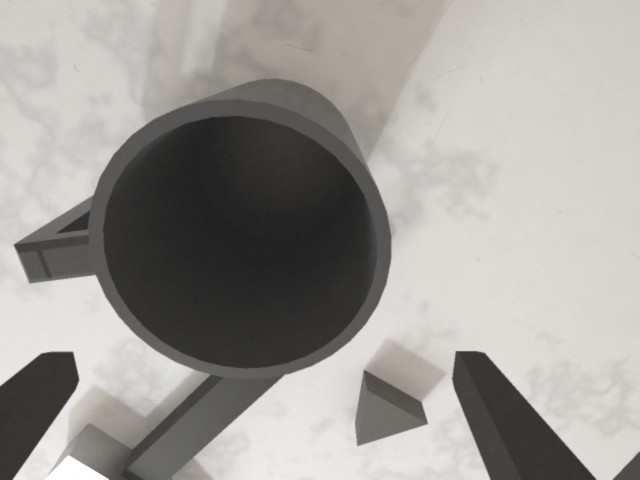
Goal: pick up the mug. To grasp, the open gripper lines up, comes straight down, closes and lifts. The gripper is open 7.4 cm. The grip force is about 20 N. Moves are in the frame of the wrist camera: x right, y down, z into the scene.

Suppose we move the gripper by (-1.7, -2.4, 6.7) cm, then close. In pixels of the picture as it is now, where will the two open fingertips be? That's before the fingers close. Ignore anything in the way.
(130, 240) and (348, 240)

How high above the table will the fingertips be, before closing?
5.7 cm

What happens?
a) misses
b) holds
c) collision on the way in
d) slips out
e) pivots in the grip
c

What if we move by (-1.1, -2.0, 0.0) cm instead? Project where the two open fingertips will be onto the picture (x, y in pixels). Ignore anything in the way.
(18, 264) and (396, 264)

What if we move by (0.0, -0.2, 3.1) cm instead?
(137, 325) and (420, 324)
